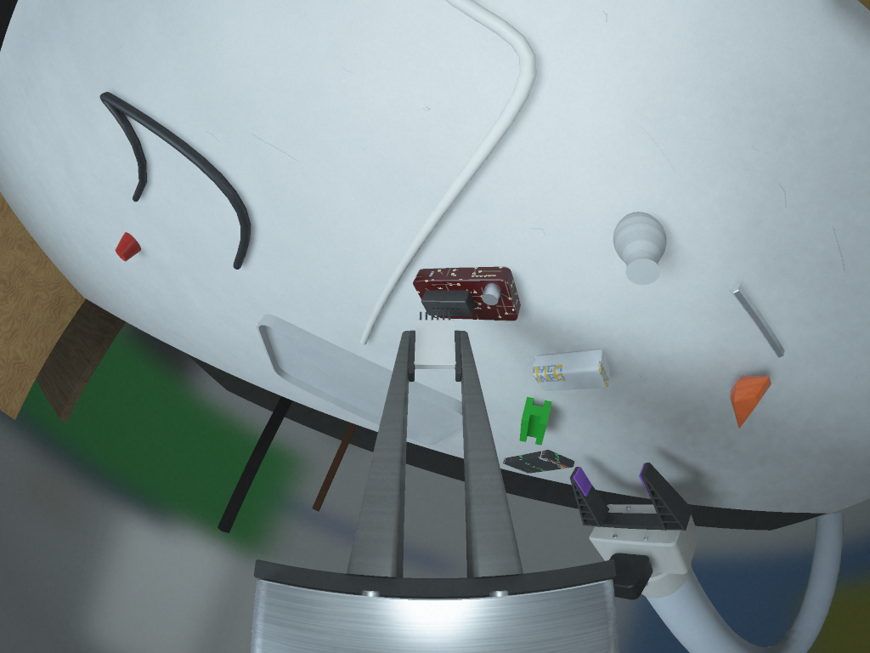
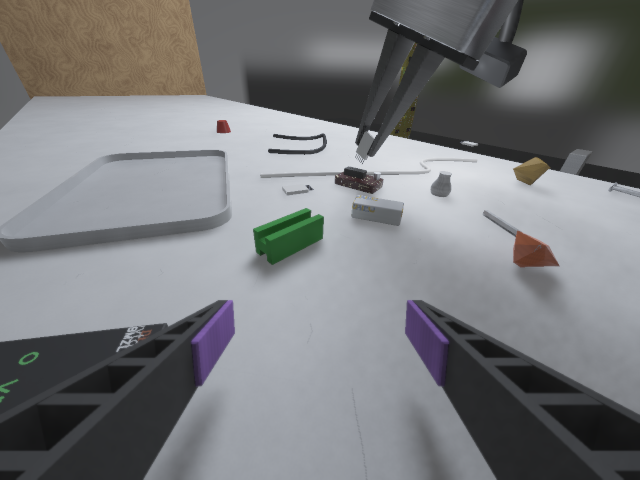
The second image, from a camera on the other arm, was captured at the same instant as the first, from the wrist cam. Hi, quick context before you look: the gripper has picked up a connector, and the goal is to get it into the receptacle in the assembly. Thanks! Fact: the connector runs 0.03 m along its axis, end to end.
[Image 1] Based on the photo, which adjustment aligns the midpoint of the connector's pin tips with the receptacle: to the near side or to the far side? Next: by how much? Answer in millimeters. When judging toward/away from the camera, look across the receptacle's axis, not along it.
5.1 mm to the far side
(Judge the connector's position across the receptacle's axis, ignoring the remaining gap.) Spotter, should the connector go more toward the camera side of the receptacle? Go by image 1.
No
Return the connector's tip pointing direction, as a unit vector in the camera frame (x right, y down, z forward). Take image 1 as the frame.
[0.00, -0.75, 0.67]
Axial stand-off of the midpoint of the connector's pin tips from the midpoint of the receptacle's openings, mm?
7.5 mm
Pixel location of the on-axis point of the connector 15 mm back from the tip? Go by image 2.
[364, 148]
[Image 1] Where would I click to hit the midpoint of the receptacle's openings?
[445, 309]
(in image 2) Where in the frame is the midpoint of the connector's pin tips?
[358, 161]
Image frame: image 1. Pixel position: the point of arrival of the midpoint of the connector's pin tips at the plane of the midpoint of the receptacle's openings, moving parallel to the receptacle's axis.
[440, 299]
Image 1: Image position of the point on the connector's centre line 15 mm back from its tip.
[434, 338]
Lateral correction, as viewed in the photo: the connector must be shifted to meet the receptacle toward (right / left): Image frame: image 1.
Right
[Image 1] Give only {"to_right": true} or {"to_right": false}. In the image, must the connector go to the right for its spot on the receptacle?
{"to_right": true}
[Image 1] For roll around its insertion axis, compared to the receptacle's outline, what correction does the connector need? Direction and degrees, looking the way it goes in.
Counterclockwise 20°
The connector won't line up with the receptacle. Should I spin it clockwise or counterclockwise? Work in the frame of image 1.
Spin it 20° counterclockwise.
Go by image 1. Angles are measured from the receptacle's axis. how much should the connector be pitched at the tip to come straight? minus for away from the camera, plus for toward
+12°
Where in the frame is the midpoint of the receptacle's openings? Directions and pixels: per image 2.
[355, 169]
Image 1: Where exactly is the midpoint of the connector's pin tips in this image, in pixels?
[434, 312]
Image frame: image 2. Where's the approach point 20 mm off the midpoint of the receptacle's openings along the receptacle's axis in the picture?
[357, 150]
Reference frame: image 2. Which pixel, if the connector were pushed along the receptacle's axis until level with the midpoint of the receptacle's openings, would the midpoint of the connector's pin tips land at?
[357, 167]
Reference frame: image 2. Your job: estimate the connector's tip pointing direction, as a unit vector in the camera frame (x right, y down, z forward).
[-0.32, 0.67, 0.67]
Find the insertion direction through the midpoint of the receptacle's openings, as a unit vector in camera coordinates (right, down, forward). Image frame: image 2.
[-0.03, 0.83, 0.55]
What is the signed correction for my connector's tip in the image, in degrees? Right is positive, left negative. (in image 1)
17°
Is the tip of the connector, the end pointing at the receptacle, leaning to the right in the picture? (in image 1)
No
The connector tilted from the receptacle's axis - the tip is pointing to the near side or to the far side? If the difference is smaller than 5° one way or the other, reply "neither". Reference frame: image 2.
far side
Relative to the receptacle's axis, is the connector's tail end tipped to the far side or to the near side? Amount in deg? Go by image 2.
9° to the near side
